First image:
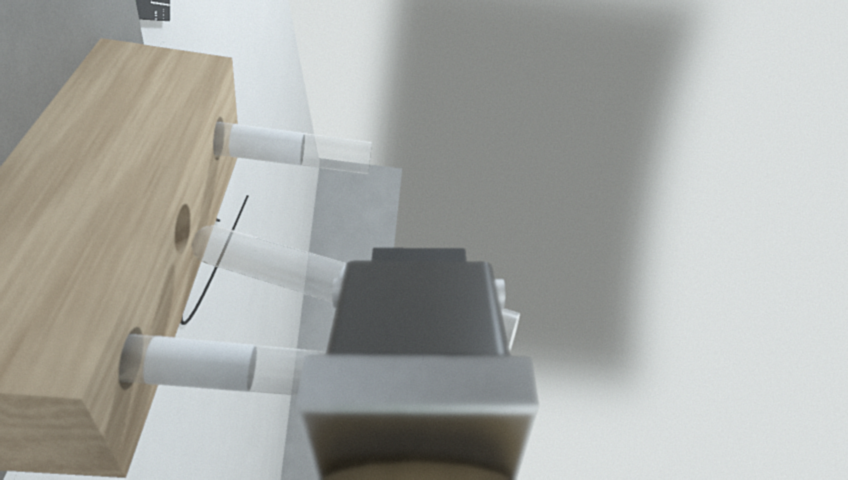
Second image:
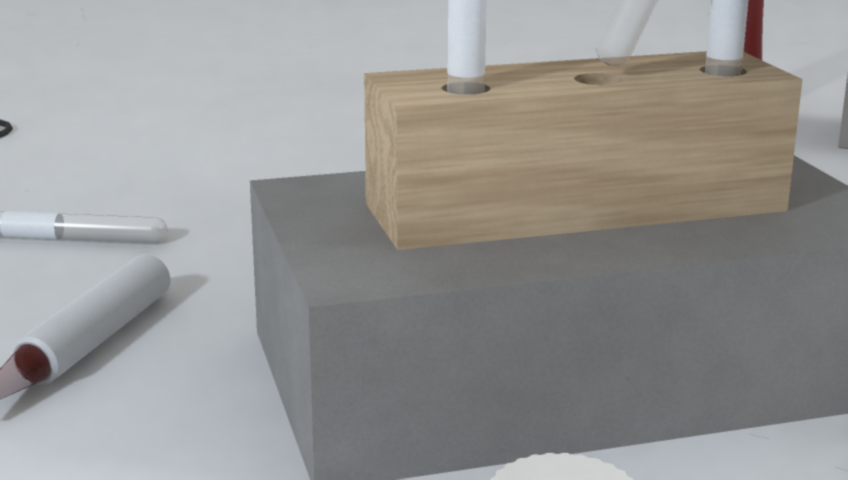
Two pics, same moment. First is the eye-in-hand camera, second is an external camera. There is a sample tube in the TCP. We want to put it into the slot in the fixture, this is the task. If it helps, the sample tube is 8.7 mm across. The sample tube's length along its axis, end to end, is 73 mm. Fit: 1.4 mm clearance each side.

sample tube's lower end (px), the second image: (606, 63)
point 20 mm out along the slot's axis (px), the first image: (273, 239)
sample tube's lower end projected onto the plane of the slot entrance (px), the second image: (605, 77)
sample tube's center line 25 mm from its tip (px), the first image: (295, 269)
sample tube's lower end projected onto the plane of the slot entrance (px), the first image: (180, 238)
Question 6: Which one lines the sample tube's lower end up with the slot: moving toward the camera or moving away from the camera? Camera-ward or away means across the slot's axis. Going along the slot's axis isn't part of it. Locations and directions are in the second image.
toward
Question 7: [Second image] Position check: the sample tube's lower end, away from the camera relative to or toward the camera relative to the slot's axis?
away
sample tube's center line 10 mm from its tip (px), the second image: (624, 26)
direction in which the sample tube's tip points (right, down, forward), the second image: [-0.38, 0.84, 0.40]
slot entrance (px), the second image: (598, 79)
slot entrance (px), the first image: (182, 229)
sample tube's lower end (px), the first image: (196, 240)
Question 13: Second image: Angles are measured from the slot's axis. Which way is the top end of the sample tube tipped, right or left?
It's tipped right.
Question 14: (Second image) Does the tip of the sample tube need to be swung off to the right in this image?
Yes.
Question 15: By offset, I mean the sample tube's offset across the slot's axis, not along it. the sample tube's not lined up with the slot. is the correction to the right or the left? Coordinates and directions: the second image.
to the left
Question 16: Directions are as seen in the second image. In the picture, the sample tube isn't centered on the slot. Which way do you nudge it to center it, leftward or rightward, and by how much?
Leftward, 2 mm
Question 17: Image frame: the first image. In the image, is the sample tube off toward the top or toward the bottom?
Bottom
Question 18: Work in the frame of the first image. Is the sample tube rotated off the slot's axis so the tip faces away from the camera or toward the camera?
away
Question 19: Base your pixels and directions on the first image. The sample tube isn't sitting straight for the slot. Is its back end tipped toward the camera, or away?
Toward
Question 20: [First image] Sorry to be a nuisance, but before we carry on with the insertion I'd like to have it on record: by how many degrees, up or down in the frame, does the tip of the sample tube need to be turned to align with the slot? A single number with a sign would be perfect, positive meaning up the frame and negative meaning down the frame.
-9°
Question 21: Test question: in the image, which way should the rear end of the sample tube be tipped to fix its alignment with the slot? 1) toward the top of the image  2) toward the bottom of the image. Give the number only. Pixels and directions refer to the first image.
1
